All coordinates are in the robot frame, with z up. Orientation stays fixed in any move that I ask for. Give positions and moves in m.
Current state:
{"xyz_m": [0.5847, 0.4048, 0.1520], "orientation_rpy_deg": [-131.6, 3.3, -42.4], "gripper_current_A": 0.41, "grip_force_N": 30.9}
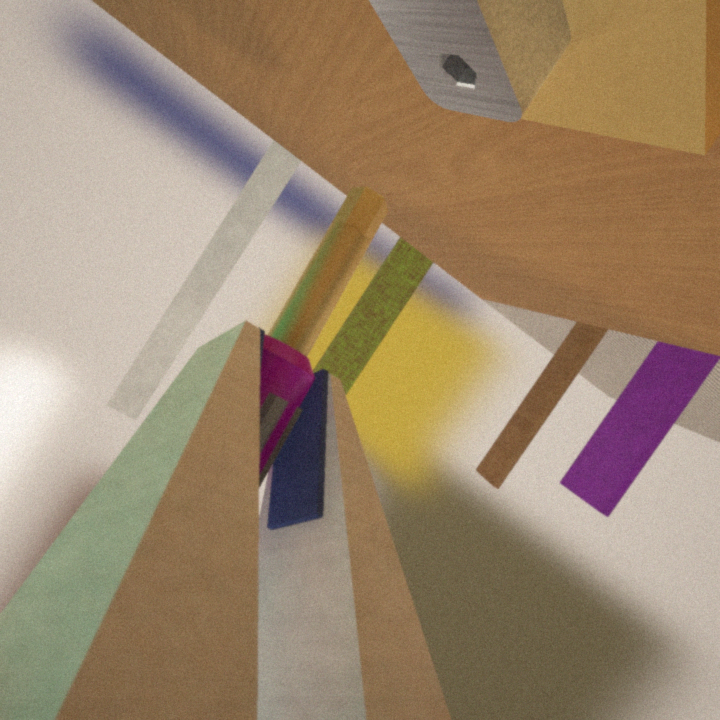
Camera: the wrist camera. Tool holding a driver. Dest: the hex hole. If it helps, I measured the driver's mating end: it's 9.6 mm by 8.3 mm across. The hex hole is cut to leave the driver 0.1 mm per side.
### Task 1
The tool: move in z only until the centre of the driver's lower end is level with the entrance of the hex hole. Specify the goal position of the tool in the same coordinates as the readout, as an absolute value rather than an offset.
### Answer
[0.5847, 0.4048, 0.1189]

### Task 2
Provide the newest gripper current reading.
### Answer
0.41 A
